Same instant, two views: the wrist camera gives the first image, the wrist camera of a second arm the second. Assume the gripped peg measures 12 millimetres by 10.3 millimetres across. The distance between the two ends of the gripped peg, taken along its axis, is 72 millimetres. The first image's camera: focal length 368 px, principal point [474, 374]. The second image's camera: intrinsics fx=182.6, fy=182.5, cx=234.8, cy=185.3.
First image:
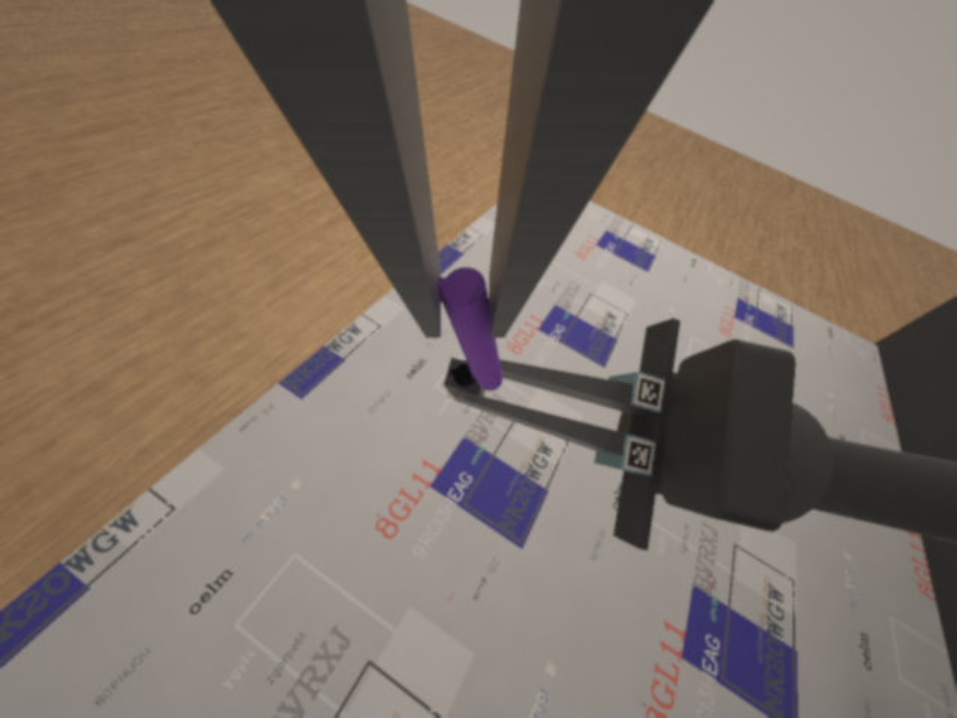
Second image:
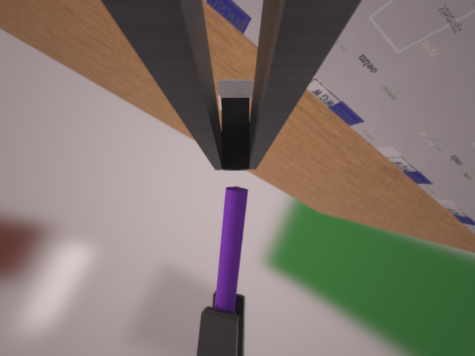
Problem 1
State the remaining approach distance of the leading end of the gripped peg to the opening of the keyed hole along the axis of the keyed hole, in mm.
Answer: 9.2 mm
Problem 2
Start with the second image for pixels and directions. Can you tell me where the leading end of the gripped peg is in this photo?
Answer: [236, 189]
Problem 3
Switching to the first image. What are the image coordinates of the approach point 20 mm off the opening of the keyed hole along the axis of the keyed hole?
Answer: [462, 365]
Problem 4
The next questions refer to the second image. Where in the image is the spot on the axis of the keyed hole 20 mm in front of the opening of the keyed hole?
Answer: [235, 208]
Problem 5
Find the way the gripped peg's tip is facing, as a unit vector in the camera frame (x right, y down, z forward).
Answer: [0.10, -0.98, -0.17]
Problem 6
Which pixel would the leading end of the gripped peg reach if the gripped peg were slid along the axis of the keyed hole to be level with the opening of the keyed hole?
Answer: [236, 168]
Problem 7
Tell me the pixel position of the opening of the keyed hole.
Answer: [235, 170]
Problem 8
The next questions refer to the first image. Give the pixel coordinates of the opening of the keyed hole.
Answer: [464, 375]
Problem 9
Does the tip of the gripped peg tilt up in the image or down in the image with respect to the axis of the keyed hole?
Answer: down
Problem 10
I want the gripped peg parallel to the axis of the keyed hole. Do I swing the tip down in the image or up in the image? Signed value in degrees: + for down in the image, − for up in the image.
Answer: -8
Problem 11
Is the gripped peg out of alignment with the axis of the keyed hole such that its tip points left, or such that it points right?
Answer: right
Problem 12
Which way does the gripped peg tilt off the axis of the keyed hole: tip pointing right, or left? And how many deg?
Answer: 6° right
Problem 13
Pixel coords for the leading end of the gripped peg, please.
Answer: [490, 379]
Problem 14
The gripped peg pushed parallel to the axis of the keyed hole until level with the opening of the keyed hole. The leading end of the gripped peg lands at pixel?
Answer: [490, 382]
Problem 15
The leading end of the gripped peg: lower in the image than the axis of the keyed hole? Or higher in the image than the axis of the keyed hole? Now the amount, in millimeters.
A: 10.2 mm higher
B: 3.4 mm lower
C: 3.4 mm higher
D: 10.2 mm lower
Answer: B
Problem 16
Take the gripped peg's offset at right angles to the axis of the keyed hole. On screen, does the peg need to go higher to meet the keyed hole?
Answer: Yes
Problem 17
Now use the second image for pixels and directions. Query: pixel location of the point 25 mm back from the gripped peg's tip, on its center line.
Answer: [231, 239]
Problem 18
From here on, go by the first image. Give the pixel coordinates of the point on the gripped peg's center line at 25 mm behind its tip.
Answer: [484, 357]
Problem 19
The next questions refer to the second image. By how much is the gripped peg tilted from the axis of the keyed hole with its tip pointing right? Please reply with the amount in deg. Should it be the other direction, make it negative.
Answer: 6
